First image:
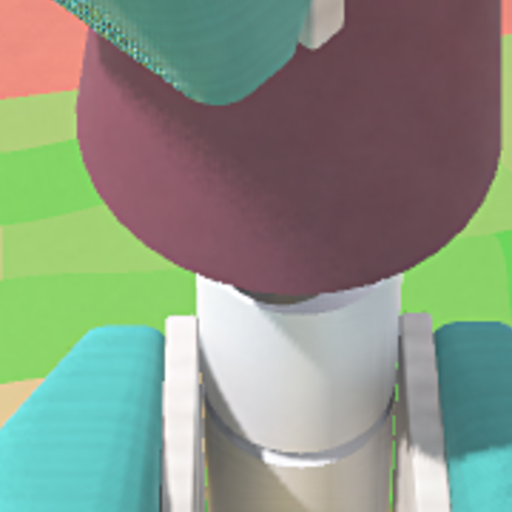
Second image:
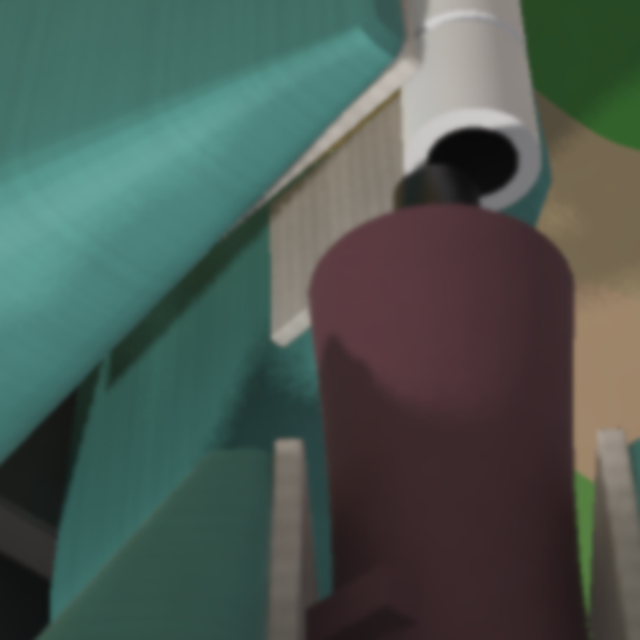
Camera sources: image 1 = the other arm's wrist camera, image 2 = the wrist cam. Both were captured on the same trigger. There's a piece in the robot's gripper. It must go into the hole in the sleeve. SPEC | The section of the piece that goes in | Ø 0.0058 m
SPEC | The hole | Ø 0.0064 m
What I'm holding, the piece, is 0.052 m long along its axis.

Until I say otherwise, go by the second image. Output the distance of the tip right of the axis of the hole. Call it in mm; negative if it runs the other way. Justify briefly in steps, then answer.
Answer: Tip at [435, 195], hole at [472, 162]
Gap along the axis ≈ 1.9 mm
Pushed straight in, it lands at [434, 176]
Its miss has a component of 38.7 px left
Scale that way ≈ 14.86 px/mm
Offset = 38.7 / 14.86 = 2.6 mm
Answer: -2.6

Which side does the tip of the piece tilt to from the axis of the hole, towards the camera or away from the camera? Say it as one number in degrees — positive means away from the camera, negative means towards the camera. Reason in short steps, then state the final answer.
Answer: If it were straight, the piece would be seen about 41° from end-on
It's seen about 45° from end-on
Its tail end leans 45 - 41 = 4° away from the camera, so its tip points towards the camera
Answer: -4

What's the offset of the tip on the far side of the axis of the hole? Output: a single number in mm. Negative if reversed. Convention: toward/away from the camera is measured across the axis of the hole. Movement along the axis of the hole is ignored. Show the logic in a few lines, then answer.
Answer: The second image: tip at [435, 195], hole at [472, 162]
The first image: tip at [279, 248], hole at [299, 225]
Let g be the gap along the axis, d the offset away from the second image's camera, and s the offset to the right in the second image
s ≈ -2.6 mm
In the second image it looks 1.9 mm out along the axis: 0.65 g + 0.76 d + 0.01 s = 1.9
In the first image it looks -0.9 mm out along the axis: 0.62 g - 0.49 d + 0.61 s = -0.9
Solving: g = 1.9 mm, d = 0.9 mm
Answer: +0.9

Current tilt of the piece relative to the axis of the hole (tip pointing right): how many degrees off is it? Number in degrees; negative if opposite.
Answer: 0
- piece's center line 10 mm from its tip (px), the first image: [290, 93]
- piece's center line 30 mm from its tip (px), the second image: [457, 606]
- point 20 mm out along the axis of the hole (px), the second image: [492, 390]
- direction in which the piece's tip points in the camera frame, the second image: [0.00, -0.60, 0.80]
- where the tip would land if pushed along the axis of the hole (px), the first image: [279, 275]
